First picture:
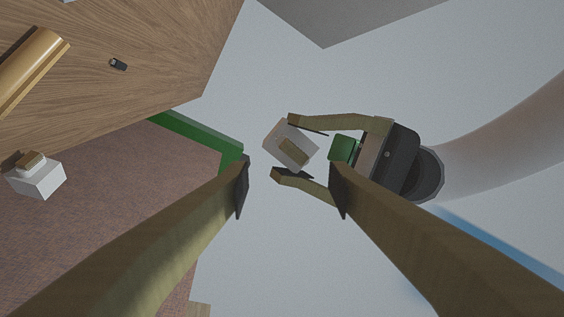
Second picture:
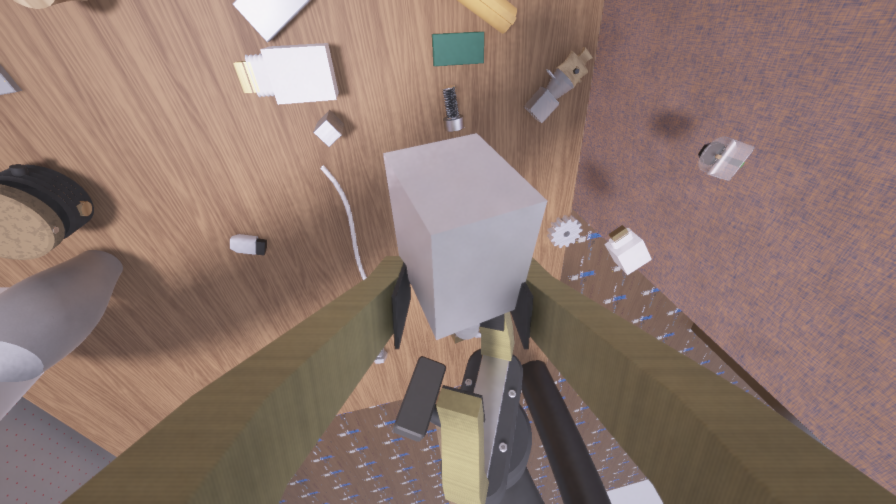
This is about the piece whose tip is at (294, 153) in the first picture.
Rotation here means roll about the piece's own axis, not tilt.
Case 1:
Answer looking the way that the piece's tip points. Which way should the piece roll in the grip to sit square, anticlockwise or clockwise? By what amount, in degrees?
24° clockwise

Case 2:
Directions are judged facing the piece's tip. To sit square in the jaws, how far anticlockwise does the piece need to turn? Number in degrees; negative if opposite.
24

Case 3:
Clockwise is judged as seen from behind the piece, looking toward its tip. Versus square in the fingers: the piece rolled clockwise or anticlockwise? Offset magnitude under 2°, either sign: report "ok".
Anticlockwise

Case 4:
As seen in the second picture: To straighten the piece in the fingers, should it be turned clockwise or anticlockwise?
Clockwise
